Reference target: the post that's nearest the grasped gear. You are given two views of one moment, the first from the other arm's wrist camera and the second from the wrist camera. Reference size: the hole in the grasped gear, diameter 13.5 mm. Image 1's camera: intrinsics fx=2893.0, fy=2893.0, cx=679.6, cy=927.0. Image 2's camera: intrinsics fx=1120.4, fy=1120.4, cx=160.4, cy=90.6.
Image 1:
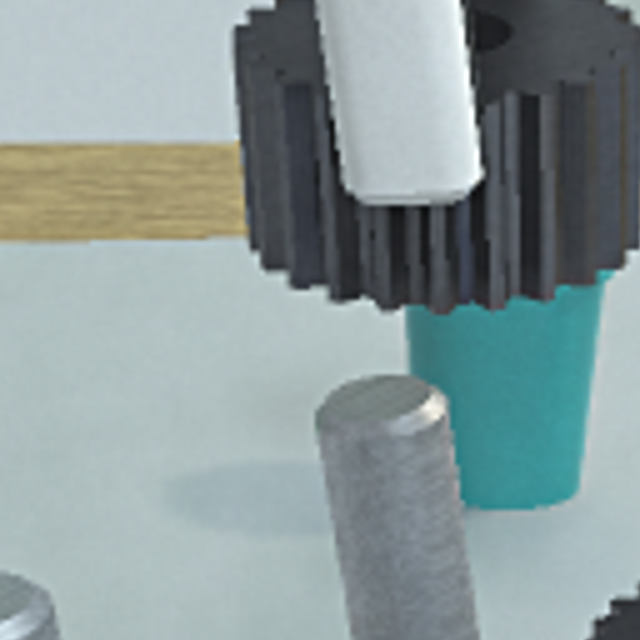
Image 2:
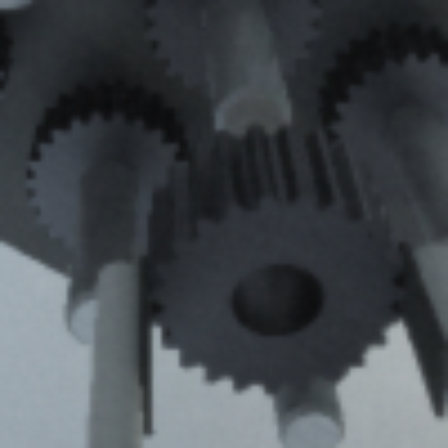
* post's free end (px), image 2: [254, 124]
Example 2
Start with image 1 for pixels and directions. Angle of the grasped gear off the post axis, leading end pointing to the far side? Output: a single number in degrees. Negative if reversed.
+1
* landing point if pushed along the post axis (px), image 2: [255, 170]
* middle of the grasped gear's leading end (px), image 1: [446, 231]
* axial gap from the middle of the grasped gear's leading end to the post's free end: 16.7 mm
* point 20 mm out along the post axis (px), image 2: [265, 182]
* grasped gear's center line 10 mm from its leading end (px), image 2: [271, 261]
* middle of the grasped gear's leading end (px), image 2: [264, 221]
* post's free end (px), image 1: [378, 397]
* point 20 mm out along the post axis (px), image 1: [348, 202]
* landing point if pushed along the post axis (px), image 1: [468, 394]
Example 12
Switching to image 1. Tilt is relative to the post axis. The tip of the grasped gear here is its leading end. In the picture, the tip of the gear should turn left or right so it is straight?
right
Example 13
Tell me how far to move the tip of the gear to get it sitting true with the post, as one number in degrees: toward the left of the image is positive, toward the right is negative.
-5°
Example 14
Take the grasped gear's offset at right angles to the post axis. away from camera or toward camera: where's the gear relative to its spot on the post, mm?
toward camera, 2.1 mm
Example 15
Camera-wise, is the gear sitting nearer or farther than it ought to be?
nearer
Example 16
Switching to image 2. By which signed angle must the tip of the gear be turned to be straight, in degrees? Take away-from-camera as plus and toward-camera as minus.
+5°
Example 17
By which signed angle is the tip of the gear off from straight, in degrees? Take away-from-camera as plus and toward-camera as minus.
-5°
